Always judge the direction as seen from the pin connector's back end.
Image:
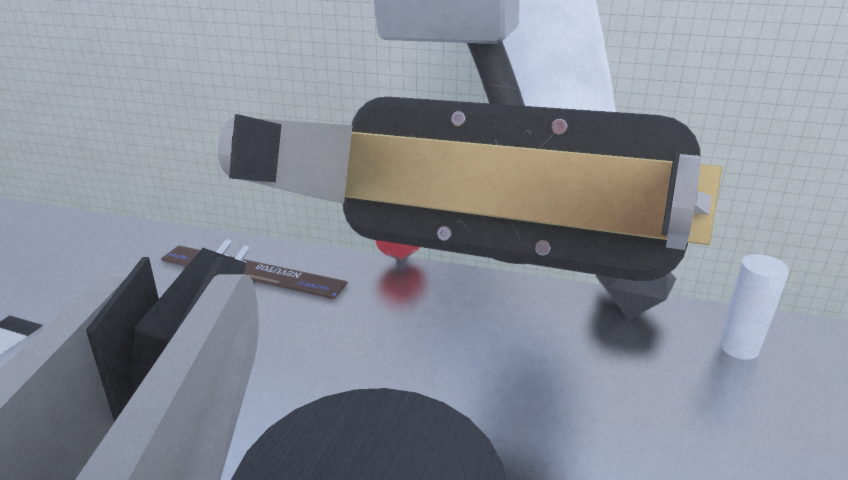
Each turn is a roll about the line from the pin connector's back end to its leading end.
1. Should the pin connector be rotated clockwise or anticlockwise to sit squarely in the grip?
anticlockwise
